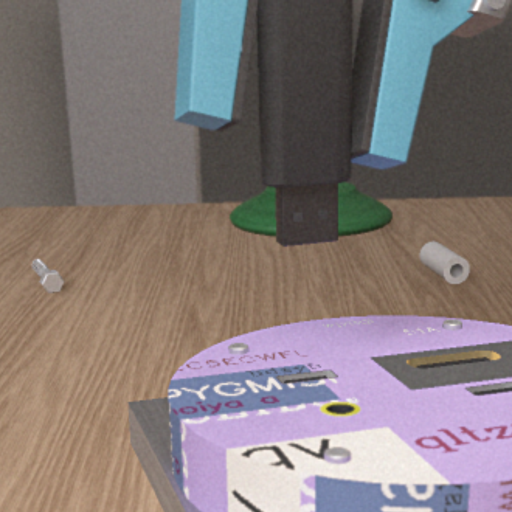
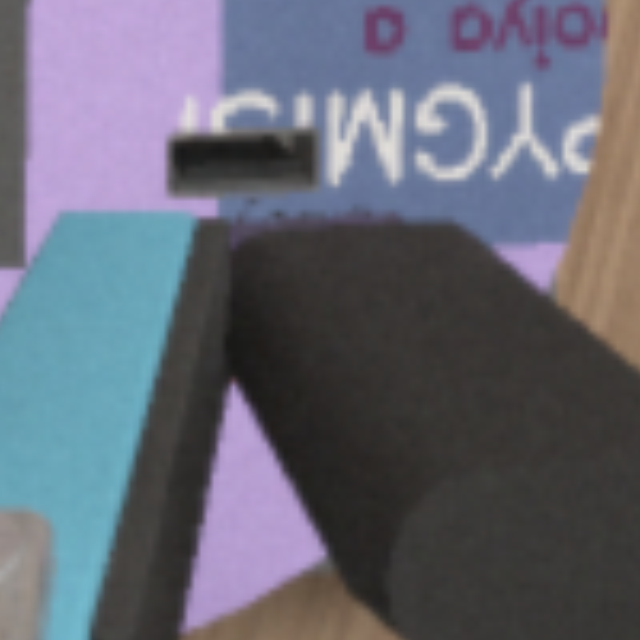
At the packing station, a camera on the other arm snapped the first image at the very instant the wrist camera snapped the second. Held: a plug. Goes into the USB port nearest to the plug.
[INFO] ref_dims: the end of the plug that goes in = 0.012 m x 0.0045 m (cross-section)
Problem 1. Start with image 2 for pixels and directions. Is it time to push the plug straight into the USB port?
Yes. It's lined up and straight, so slide it straight in.
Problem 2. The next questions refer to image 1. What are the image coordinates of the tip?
(307, 241)
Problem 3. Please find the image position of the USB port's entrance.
(307, 377)
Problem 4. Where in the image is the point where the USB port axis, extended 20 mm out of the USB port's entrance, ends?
(307, 286)
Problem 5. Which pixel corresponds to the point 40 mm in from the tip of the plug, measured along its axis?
(305, 30)
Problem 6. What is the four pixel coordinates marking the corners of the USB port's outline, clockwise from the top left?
(276, 376), (329, 370), (337, 377), (283, 383)
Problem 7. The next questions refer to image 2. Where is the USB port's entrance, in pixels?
(244, 162)
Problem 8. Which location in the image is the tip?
(312, 249)
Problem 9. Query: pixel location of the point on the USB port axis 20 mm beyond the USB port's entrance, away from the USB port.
(288, 217)
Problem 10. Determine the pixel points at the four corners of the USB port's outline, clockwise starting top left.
(170, 136), (317, 130), (316, 187), (169, 195)
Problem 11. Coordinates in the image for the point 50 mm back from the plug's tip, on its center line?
(549, 528)
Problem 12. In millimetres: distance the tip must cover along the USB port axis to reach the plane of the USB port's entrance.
29 mm
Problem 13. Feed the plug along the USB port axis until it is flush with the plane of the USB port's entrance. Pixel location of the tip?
(244, 163)
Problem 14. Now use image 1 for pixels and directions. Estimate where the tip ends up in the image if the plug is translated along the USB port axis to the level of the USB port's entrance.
(306, 376)
